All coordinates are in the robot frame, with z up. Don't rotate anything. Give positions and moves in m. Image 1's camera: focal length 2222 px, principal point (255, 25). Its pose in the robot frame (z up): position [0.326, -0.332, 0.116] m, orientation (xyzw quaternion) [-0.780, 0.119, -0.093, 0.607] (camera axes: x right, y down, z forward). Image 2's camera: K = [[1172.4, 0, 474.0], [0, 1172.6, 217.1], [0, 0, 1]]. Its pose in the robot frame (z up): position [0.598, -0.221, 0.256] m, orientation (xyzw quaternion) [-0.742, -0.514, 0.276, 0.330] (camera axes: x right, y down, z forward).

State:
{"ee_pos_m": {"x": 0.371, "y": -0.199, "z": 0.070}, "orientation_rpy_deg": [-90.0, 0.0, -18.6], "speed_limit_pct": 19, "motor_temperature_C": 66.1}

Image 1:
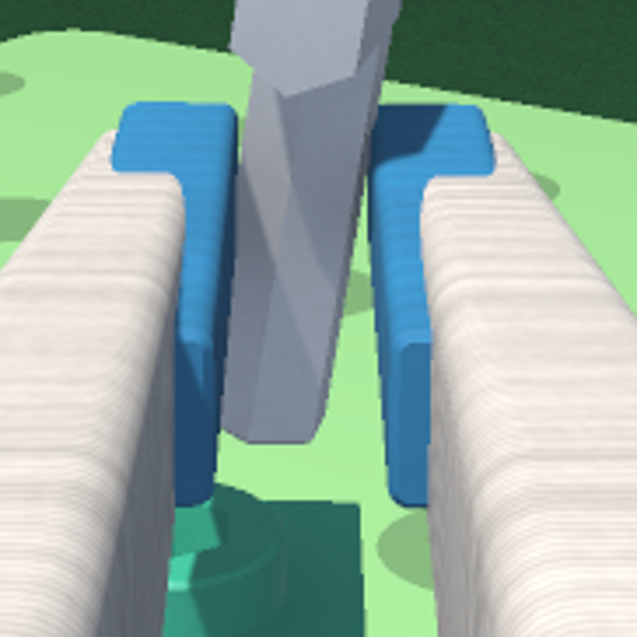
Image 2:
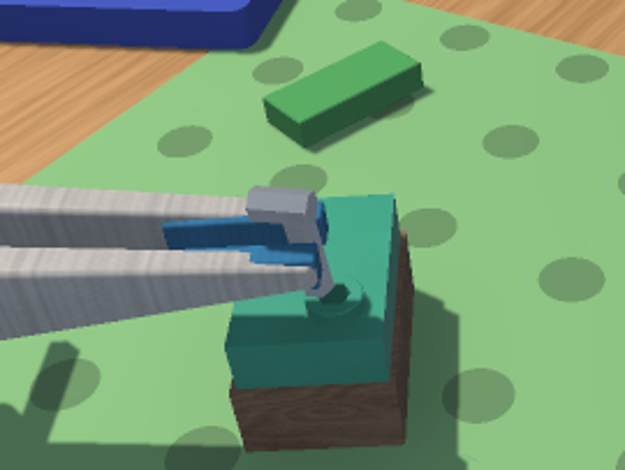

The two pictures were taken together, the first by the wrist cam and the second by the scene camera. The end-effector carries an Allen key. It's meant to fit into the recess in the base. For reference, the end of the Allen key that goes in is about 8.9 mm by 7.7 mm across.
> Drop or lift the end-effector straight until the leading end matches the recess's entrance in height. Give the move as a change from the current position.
{"x": 0.000, "y": 0.000, "z": -0.009}

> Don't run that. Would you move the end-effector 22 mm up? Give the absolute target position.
{"x": 0.371, "y": -0.199, "z": 0.092}

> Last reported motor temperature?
66.1 C
